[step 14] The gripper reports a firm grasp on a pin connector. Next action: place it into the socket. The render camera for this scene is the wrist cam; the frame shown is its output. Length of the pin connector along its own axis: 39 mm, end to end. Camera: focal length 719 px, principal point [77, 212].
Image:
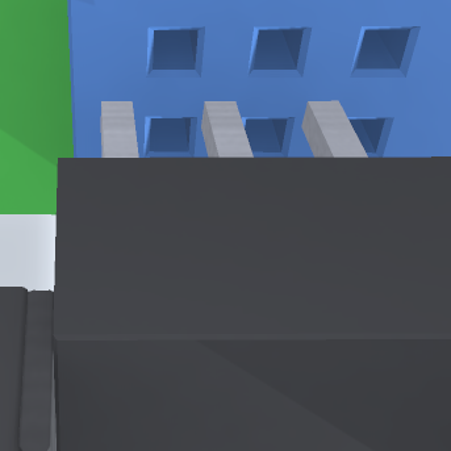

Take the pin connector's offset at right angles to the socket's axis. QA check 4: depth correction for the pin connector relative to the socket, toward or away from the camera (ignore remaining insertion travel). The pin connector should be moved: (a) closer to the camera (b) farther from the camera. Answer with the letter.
a
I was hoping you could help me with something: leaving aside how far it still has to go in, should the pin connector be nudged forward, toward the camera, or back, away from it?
forward
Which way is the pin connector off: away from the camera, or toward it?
away
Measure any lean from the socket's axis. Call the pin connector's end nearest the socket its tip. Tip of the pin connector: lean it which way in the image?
Right
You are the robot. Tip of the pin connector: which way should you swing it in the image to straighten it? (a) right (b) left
a
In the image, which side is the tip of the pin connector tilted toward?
Left
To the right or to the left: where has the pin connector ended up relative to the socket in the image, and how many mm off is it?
To the left, 8 mm
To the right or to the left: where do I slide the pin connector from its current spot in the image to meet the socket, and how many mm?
To the right, 8 mm
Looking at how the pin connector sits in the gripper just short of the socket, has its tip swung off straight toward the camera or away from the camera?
Its tip has swung 2° toward the camera.
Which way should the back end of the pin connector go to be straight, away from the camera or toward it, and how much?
Toward the camera, 2 degrees.
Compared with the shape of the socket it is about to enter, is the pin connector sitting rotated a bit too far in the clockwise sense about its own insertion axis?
Yes
